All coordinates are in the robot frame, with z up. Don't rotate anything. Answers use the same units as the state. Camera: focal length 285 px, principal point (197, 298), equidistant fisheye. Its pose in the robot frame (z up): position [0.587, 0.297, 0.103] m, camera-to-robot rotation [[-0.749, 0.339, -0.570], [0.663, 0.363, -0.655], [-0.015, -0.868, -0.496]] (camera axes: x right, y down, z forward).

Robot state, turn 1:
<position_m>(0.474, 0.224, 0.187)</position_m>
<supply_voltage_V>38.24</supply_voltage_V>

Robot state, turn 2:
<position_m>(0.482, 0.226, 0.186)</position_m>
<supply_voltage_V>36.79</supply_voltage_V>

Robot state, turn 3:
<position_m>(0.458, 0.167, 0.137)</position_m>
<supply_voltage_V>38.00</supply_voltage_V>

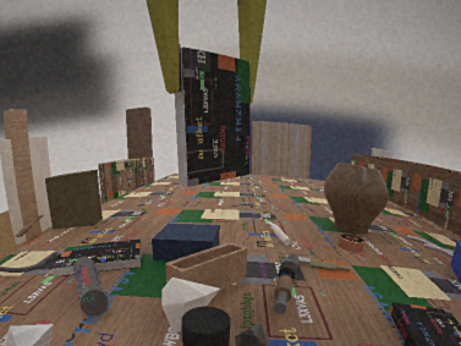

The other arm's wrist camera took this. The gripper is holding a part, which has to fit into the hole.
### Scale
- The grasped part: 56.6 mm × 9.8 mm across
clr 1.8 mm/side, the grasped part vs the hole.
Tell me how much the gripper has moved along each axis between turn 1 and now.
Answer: (-0.016, -0.057, -0.050)
